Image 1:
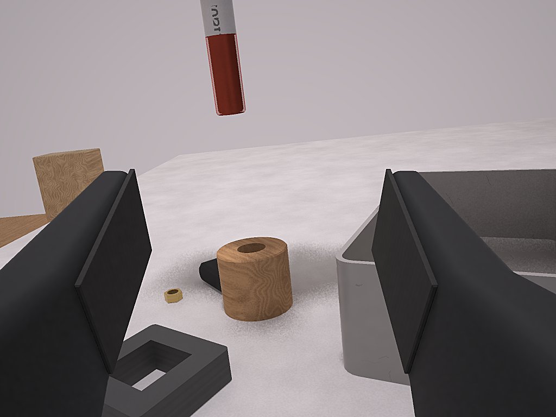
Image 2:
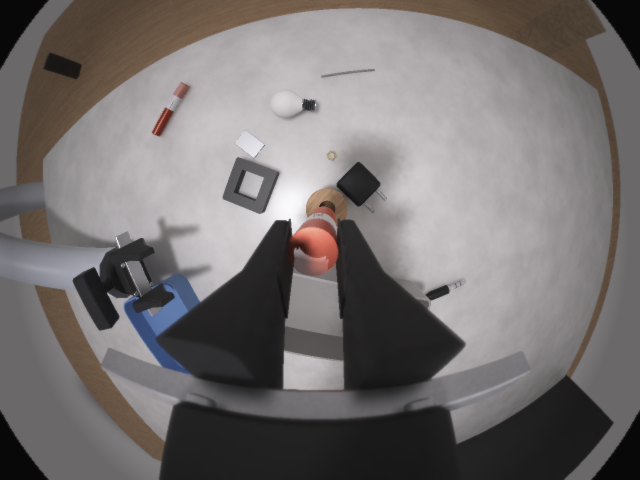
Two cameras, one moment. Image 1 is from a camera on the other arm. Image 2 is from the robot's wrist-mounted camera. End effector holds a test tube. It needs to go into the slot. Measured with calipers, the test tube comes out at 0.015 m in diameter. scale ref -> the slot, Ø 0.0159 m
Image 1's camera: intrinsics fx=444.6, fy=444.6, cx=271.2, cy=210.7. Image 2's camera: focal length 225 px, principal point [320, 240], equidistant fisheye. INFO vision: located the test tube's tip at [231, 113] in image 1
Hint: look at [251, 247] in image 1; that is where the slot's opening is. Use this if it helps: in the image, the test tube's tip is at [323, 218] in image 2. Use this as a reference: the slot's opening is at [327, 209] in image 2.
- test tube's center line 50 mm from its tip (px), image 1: [216, 5]
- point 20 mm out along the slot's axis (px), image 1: [247, 213]
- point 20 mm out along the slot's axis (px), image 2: [327, 211]
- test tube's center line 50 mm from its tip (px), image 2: [317, 235]
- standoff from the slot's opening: 73.4 mm
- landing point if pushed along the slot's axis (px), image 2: [322, 208]
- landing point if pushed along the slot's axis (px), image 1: [248, 250]

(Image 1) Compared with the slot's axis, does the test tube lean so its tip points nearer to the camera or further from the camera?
further

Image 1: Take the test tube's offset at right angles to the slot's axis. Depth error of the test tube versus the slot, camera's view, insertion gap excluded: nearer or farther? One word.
nearer

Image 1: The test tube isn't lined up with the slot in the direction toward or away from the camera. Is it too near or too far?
Too near

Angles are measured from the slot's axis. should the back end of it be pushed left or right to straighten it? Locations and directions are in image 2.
right
